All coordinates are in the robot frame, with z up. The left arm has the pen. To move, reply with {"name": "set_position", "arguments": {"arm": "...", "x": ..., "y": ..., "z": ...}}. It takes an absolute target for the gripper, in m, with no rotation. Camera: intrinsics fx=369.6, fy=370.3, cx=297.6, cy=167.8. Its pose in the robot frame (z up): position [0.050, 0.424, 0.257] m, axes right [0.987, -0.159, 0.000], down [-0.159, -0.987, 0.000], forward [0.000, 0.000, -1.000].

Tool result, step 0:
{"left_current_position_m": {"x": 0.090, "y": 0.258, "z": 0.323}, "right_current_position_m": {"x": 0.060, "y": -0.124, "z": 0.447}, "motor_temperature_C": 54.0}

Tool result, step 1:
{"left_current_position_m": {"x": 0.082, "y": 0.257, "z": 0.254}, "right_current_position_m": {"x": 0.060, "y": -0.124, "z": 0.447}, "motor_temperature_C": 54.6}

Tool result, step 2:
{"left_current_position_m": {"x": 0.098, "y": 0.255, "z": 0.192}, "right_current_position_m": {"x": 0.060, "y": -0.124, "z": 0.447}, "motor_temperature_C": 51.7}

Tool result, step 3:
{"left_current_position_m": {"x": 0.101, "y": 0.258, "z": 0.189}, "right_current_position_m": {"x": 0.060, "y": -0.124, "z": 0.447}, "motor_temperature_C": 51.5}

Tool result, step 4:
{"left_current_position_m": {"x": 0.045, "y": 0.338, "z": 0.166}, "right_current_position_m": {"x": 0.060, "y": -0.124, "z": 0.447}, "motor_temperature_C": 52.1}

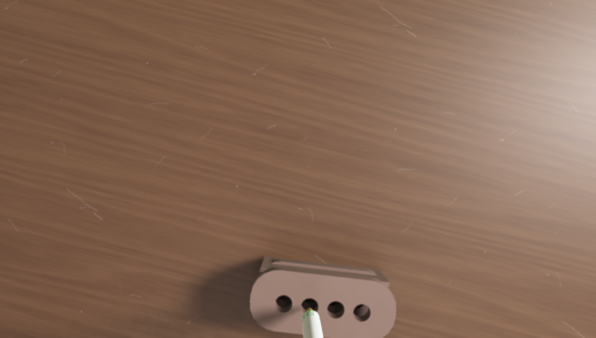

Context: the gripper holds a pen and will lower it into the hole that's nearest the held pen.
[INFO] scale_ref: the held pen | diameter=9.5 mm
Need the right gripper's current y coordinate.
-0.124 m
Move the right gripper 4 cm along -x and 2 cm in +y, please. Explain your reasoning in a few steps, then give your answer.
Now at {"x": 0.060, "y": -0.124, "z": 0.447}
Move by {"x": -0.040, "y": 0.020, "z": 0.000}
x: 0.060 - 0.040 = 0.020
y: -0.124 + 0.020 = -0.104
z: 0.447 + 0.000 = 0.447
Answer: {"name": "set_position", "arguments": {"arm": "right", "x": 0.020, "y": -0.104, "z": 0.447}}
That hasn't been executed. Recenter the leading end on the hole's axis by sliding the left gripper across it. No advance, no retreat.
{"name": "set_position", "arguments": {"arm": "left", "x": 0.045, "y": 0.337, "z": 0.166}}
